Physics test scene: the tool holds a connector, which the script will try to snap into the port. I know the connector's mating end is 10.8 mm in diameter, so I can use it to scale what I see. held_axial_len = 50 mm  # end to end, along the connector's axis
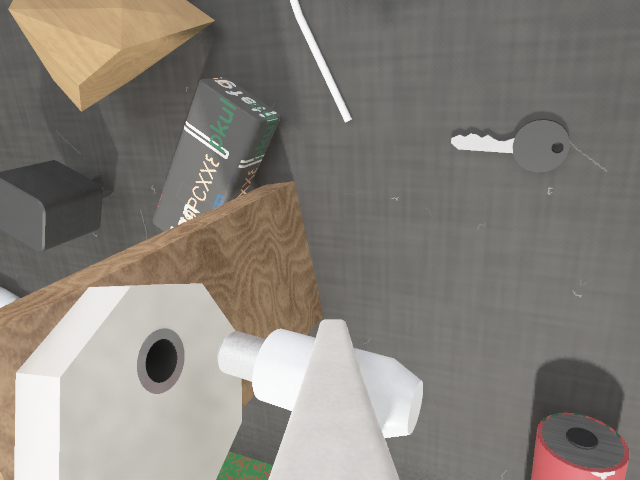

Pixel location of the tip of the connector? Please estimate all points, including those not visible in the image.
(226, 350)
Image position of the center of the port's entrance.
(162, 360)
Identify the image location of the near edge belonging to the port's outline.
(145, 359)
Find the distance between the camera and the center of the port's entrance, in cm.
13.9 cm
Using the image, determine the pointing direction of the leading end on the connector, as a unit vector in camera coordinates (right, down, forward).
[-0.90, -0.15, 0.42]
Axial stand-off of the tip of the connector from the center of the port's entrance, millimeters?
18 mm
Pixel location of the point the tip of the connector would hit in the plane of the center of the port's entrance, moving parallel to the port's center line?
(174, 347)
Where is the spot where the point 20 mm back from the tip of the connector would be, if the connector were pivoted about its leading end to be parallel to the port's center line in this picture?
(293, 354)
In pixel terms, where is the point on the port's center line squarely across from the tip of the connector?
(215, 364)
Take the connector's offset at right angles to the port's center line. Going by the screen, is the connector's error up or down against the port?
The error is up on the screen.
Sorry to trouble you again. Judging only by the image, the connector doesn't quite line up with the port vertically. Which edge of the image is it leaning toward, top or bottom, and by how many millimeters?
Top, 4 mm
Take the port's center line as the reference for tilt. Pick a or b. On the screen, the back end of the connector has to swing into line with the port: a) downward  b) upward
b
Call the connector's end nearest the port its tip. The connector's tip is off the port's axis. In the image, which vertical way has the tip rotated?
Up
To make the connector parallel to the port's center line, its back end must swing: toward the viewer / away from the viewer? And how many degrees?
toward, 5 deg
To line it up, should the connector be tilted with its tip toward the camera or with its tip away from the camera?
Tilt it 5° with its tip away from the camera.
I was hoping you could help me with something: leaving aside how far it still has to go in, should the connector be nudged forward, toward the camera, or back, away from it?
forward
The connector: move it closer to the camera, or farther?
Closer
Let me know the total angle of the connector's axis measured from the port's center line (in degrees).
12 deg
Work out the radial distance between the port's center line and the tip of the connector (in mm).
5 mm
